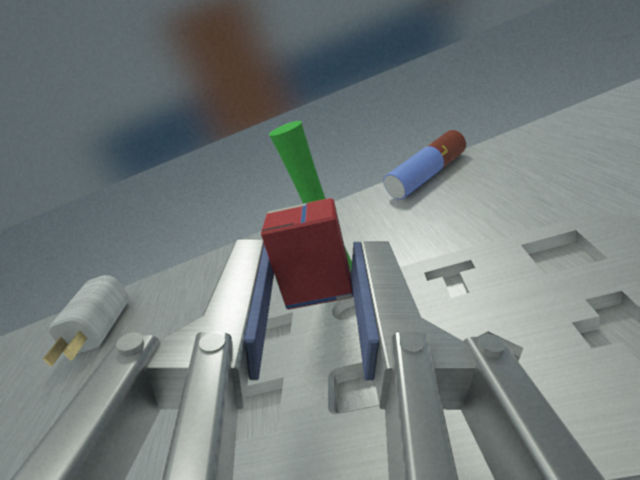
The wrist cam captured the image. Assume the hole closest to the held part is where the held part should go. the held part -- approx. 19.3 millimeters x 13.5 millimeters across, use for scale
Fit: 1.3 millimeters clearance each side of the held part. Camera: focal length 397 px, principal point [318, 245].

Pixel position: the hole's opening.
[362, 384]
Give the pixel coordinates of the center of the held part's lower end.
[320, 291]
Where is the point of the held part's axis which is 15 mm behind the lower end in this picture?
[307, 247]
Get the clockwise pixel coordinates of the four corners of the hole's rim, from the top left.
[332, 372], [391, 358], [397, 397], [332, 411]
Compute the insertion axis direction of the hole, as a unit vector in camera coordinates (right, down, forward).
[0.34, 0.81, 0.47]
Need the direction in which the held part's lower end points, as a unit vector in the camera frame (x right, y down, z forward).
[0.23, 0.86, 0.46]
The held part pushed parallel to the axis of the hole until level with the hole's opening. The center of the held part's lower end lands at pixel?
[361, 384]
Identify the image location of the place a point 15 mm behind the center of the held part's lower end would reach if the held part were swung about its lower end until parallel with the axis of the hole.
[301, 249]
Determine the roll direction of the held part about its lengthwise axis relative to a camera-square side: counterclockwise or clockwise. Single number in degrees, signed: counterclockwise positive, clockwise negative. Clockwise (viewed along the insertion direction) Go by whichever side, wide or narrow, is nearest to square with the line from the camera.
-9.1
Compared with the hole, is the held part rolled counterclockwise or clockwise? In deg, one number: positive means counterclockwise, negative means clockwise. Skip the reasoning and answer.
+1.7
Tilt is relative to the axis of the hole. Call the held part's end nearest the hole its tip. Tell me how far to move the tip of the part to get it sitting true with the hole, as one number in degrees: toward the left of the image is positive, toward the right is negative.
-7.0°
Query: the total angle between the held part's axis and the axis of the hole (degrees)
7.0
